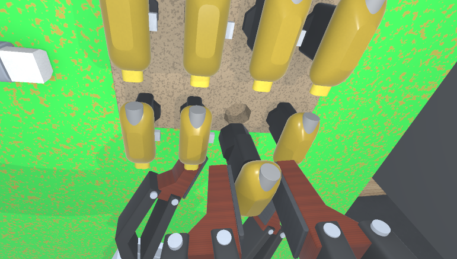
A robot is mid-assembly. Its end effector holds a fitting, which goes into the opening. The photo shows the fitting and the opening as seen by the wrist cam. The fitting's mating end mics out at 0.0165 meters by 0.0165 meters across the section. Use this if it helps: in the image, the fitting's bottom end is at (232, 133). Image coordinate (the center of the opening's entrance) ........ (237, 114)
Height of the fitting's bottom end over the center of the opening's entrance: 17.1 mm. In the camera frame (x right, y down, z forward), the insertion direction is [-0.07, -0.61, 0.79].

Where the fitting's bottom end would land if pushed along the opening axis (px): (228, 116)
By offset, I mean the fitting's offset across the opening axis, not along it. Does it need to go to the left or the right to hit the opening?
right
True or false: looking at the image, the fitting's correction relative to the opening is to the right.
True
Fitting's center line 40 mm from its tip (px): (253, 196)
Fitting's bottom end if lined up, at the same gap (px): (242, 131)
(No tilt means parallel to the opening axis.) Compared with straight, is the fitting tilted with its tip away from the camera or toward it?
It's tilted with its tip toward the camera.
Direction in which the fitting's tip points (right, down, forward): [-0.15, -0.70, 0.70]
